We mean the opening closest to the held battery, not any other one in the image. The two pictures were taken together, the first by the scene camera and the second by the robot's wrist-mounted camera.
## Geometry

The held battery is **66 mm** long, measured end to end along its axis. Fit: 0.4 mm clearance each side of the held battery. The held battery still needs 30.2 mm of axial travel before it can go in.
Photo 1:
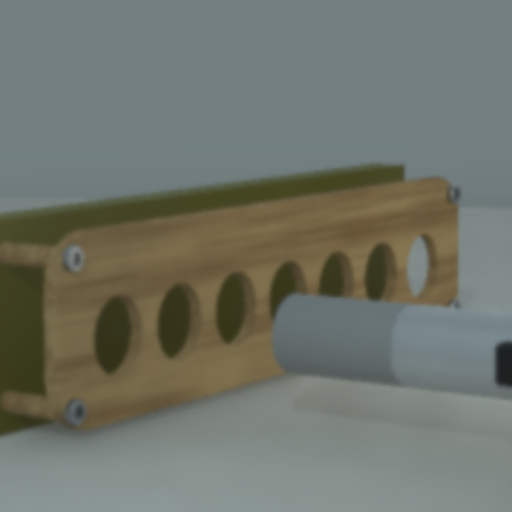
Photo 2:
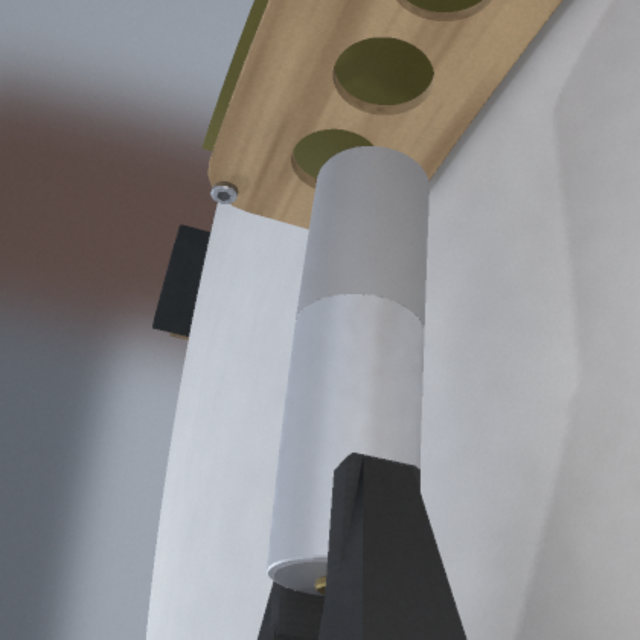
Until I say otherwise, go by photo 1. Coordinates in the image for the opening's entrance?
[179, 322]

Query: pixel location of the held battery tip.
[291, 333]

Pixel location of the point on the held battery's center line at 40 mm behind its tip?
[457, 350]

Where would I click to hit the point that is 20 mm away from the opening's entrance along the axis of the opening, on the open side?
[252, 329]

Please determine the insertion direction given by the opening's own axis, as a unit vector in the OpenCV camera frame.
[-0.71, -0.04, 0.70]

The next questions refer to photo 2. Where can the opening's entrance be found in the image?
[383, 77]

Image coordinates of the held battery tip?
[373, 185]

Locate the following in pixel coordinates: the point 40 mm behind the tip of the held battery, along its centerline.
[354, 399]

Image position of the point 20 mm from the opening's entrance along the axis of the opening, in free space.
[376, 145]

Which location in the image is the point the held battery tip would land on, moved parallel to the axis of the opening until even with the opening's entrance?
[384, 76]

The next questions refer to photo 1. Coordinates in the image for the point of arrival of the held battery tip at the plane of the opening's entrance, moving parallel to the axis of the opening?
[180, 322]

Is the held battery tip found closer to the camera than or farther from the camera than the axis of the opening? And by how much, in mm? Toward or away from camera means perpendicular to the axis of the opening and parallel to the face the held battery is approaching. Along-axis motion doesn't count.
Farther, 0.4 mm
